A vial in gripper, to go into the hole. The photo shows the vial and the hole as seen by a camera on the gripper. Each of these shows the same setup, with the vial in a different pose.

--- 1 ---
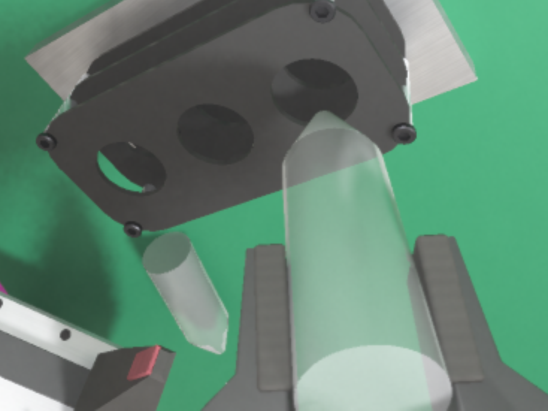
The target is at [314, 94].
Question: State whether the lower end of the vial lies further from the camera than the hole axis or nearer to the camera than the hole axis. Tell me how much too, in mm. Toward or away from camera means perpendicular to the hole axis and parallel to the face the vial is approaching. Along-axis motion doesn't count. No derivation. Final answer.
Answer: Nearer, 1 mm

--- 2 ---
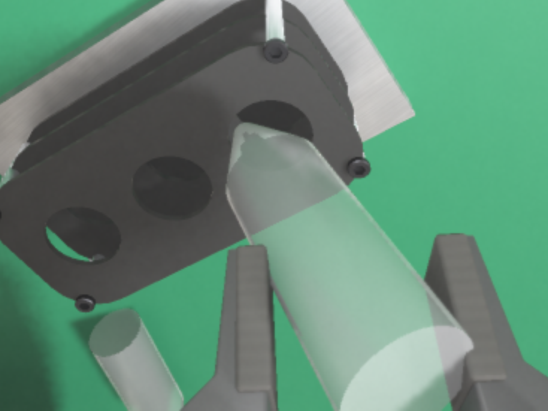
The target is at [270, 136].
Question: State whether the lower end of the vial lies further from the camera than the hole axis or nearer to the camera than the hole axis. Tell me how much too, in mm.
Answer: Nearer, 10 mm

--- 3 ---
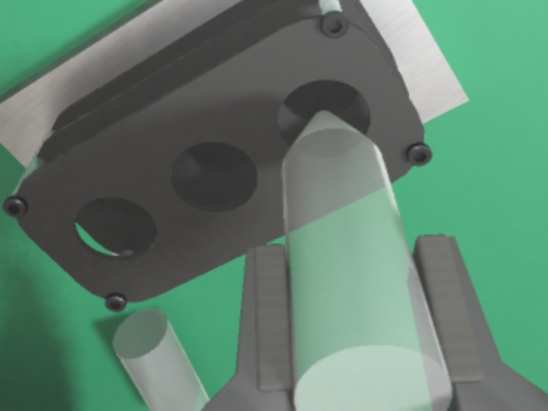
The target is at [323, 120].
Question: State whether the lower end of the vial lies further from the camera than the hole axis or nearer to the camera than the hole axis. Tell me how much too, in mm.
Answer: 0 mm

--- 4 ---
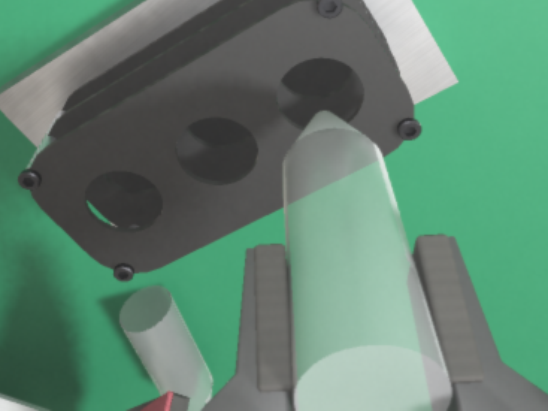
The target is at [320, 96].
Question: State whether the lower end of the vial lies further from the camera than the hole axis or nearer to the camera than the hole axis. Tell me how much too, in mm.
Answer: 0 mm

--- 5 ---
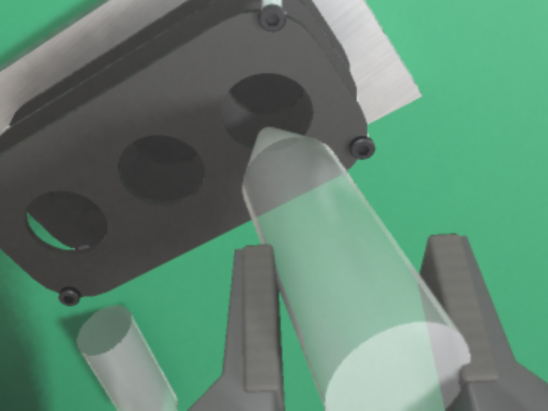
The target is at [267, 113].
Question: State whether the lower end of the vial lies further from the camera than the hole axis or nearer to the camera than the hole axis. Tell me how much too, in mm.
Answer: Further, 5 mm

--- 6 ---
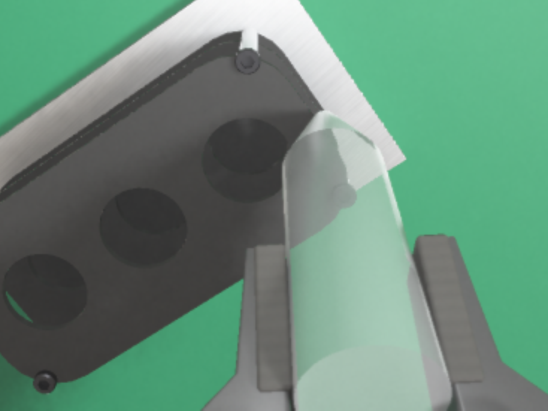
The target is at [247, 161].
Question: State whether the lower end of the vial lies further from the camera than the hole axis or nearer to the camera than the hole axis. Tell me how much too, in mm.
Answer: Nearer, 10 mm

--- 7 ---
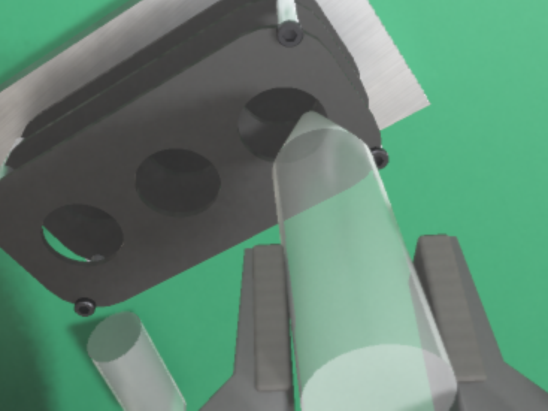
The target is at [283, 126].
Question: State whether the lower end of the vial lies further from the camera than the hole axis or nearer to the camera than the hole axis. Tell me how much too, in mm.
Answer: Nearer, 2 mm

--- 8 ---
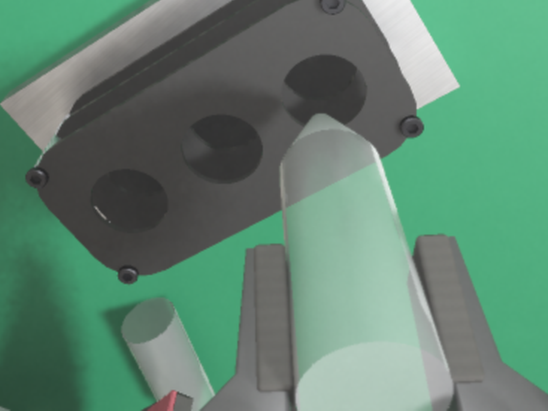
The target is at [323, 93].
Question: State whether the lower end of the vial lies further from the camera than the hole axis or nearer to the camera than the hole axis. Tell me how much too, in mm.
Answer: 0 mm
